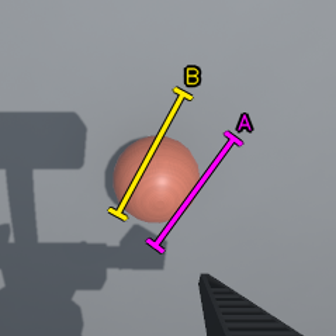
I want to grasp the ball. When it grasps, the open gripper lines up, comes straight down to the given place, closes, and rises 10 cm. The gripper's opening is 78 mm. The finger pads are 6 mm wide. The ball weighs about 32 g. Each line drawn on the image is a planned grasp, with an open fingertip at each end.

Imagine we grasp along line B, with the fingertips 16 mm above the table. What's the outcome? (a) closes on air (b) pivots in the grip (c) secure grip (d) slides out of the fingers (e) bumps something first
c
